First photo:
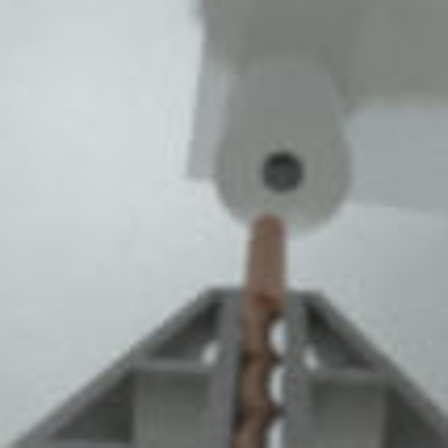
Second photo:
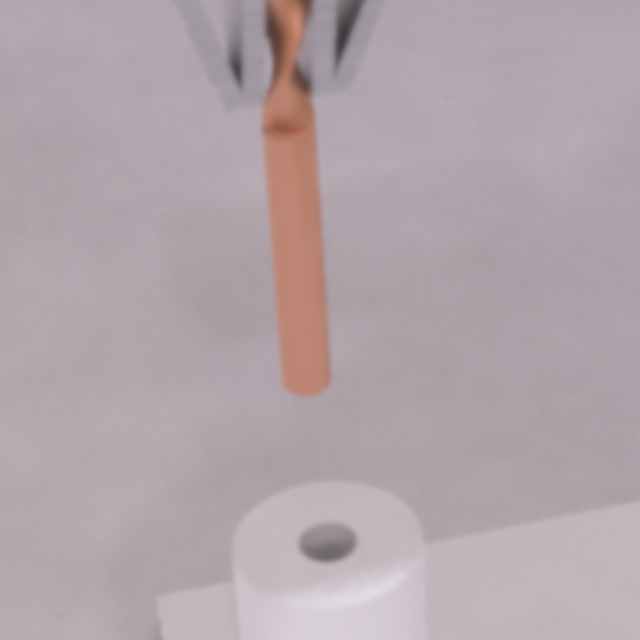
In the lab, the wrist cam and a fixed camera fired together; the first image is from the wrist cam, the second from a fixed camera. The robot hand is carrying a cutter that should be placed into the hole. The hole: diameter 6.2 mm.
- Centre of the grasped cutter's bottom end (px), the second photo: (306, 384)
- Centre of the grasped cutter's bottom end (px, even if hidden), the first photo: (267, 231)
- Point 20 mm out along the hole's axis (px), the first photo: (281, 211)
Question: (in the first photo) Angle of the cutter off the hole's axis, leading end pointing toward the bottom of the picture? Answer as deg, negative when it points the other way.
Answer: 0
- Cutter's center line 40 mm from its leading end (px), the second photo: (280, 7)
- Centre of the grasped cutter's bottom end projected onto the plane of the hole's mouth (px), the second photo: (318, 557)
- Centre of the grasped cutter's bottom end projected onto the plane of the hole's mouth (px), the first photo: (269, 185)
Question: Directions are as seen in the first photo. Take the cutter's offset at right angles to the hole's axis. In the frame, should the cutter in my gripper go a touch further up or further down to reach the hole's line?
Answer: up
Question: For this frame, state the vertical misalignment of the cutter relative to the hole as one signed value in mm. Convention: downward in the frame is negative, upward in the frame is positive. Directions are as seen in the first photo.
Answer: -2 mm
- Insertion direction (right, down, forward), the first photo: [0.07, -0.30, 0.95]
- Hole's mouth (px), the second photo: (328, 542)
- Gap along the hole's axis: 22 mm
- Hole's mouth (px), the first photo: (282, 172)
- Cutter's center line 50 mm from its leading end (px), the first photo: (258, 393)
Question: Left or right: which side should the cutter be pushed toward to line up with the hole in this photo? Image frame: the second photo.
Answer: right
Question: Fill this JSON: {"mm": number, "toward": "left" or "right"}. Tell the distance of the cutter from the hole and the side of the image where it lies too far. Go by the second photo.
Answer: {"mm": 1, "toward": "left"}
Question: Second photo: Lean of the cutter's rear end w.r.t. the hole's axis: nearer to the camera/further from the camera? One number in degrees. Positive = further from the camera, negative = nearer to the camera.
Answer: 0
